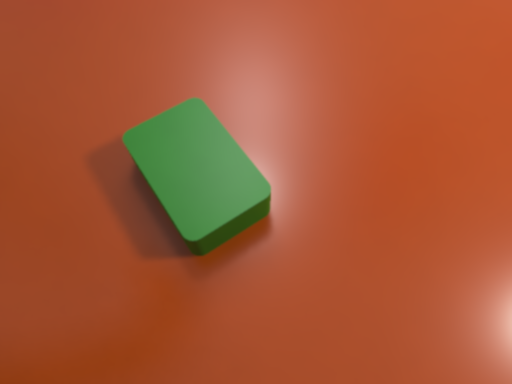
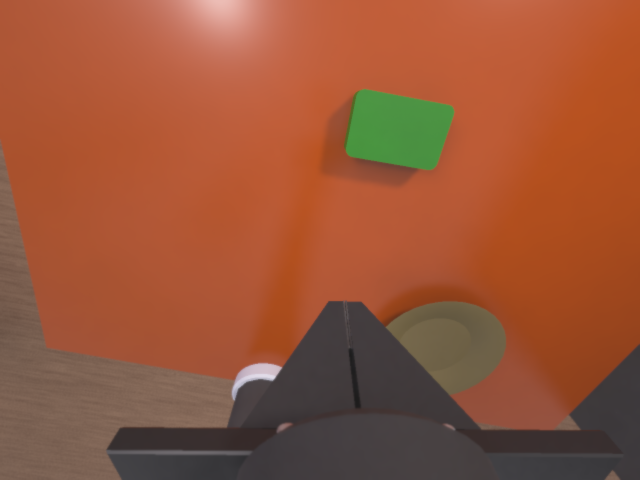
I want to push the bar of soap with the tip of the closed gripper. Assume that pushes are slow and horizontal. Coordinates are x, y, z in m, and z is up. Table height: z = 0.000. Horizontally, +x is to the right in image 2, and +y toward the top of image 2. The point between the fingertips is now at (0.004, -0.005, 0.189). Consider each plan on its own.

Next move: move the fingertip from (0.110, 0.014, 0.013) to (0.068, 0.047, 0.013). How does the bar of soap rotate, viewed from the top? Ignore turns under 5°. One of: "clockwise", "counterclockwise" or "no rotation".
no rotation

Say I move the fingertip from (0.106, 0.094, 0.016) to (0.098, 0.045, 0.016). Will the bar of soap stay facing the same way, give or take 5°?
No.

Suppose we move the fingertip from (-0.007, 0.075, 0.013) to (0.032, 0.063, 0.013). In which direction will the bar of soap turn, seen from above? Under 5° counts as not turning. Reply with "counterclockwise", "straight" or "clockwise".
straight

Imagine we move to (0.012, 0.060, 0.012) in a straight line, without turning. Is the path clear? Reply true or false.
false

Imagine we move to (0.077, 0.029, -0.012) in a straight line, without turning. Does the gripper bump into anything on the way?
Yes
